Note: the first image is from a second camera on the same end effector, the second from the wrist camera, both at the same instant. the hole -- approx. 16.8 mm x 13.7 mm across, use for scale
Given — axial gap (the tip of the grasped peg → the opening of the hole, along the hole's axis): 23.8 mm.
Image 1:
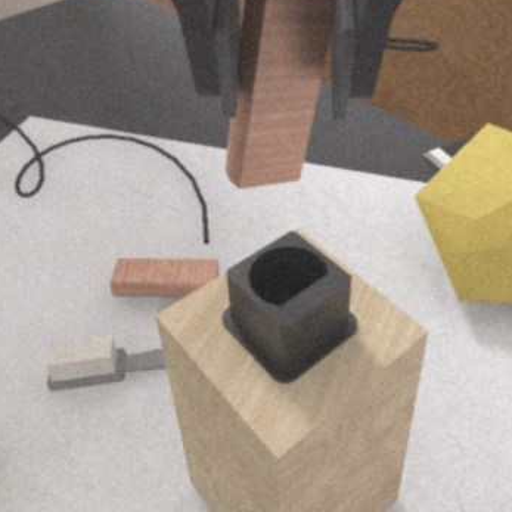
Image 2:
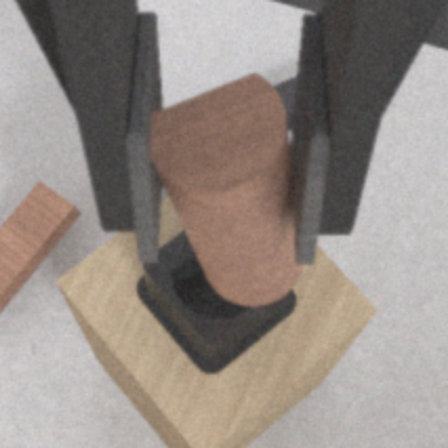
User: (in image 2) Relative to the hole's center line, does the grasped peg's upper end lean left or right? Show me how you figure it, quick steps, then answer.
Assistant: Leading end at [253, 257]
30 mm back along its center line: [226, 167]
If it were straight, that would be at [270, 173]
The difference has a component of 44.0 px left
At about 8.85 px/mm, that's 44.0 / 8.85 = 5.0 mm
Its upper end leans asin(5.0 / 30) = 10° that way, so its leading end points right
Answer: left
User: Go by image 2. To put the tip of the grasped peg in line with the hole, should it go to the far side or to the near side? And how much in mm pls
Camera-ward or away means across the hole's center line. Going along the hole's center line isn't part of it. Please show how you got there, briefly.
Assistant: Image 2: leading end at [253, 257], hole at [218, 271]
Image 1: leading end at [263, 170], hole at [288, 275]
Let g be the gap along the axis, d the offset away from image 2's camera, and s the offset to the right in image 2
s ≈ 5.2 mm
In image 2 it looks 2.5 mm out along the axis: 0.3 g + 0.95 d - 0.05 s = 2.5
In image 1 it looks 19.9 mm out along the axis: 0.67 g - 0.73 d + 0.1 s = 19.9
Solving: g = 23.9 mm, d = -4.6 mm
Answer: 4.6 mm to the far side
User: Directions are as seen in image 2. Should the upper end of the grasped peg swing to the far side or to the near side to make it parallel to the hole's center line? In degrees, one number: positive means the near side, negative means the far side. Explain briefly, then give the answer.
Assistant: Leading end at [253, 257]
30 mm back along its center line: [226, 167]
If it were straight, that would be at [270, 173]
The difference has a component of 2.0 px to the far side
At about 8.17 px/mm, that's 2.0 / 8.17 = 0.2 mm
Its upper end leans asin(0.2 / 30) = 0° that way
Answer: 0
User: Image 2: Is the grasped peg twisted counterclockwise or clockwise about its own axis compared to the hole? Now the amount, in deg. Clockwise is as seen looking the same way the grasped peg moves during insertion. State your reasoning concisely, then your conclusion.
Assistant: Across its leading end, its midline runs from [206, 276] to [300, 238]
Matched to the hole, that would run from [215, 289] to [291, 225]
So it's rolled about 20° clockwise
Answer: 20° clockwise
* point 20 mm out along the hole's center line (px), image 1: [287, 202]
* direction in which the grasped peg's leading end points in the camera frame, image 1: [-0.14, 0.79, 0.60]
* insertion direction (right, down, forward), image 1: [0.02, 0.81, 0.58]
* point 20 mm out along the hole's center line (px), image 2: [221, 231]
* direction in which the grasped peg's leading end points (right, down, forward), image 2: [0.14, 0.30, 0.94]
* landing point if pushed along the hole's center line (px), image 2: [245, 300]
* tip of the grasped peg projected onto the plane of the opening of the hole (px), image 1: [267, 257]
